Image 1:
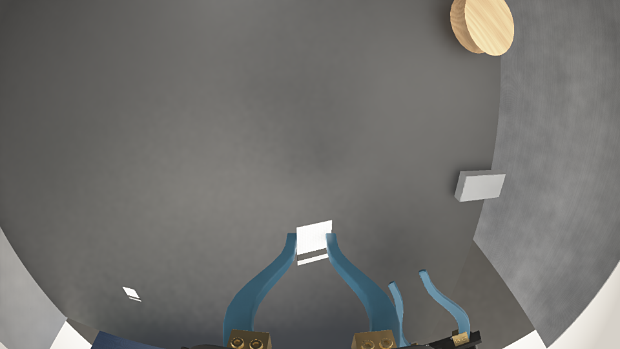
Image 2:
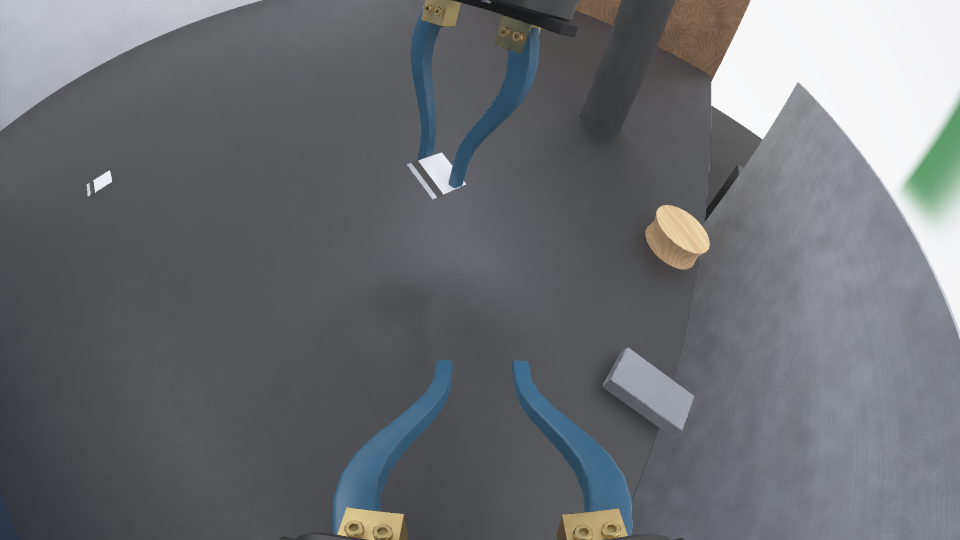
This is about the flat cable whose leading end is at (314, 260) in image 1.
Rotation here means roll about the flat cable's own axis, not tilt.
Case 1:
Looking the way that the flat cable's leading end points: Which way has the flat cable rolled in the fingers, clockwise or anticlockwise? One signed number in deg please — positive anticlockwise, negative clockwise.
25
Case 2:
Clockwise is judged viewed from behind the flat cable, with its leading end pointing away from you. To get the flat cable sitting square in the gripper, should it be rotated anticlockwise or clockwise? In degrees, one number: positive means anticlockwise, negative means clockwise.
-25
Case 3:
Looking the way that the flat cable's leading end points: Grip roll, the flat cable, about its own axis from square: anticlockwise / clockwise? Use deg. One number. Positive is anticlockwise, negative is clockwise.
25
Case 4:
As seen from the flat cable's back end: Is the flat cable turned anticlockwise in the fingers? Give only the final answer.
yes
